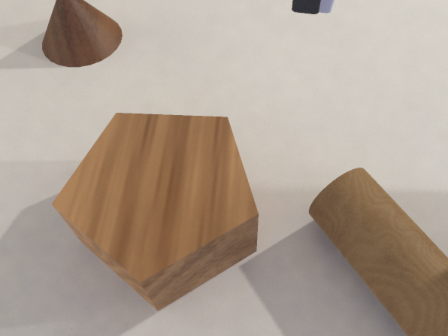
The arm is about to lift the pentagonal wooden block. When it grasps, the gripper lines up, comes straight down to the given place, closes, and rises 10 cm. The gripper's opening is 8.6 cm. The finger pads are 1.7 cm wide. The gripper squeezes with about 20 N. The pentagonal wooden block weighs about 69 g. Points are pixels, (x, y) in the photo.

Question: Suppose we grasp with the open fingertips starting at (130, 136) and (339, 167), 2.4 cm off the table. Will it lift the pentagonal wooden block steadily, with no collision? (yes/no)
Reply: no
